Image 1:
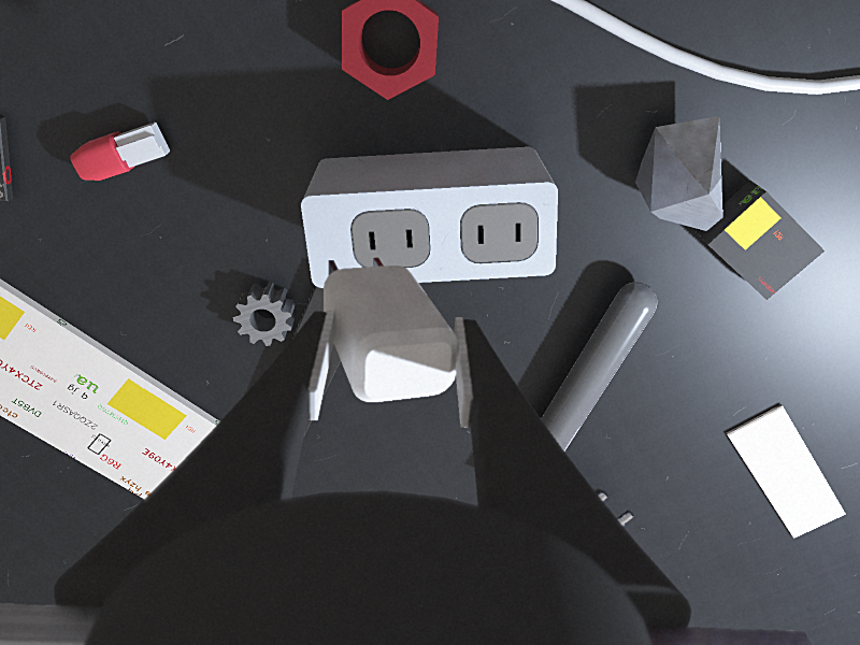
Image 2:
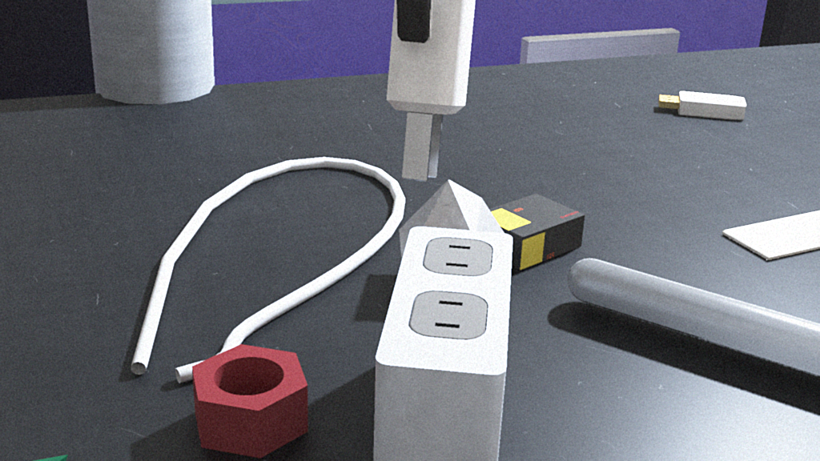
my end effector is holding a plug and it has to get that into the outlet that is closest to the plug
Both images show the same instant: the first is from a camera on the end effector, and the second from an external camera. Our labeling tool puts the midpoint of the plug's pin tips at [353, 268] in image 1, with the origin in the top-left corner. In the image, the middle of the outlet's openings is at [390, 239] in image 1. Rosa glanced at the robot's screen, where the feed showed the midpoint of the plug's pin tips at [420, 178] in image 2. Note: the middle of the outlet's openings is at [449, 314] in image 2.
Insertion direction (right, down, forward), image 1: [-0.02, -0.47, 0.88]
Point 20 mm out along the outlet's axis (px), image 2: [452, 249]
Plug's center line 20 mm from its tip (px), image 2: [427, 99]
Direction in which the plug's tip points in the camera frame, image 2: [-0.09, 0.99, 0.15]
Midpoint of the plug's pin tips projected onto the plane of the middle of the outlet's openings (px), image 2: [413, 326]
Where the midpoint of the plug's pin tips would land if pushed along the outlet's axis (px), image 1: [363, 216]

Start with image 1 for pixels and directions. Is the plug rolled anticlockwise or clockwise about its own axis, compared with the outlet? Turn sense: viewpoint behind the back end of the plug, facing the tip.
Clockwise

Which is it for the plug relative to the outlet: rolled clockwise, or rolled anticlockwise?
Clockwise

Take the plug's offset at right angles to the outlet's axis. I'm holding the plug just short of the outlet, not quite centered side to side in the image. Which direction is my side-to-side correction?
Rightward.

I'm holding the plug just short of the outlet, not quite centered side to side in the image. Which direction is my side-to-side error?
Leftward.

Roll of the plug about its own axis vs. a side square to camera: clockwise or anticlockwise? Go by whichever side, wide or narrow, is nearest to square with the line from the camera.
Clockwise

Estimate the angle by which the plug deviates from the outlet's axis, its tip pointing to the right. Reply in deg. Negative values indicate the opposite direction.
-16

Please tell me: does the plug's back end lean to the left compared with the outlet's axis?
No

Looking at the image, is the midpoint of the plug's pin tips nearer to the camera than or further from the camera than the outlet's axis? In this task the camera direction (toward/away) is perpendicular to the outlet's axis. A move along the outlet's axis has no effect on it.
Nearer

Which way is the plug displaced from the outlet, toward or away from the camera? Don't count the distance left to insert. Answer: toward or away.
toward
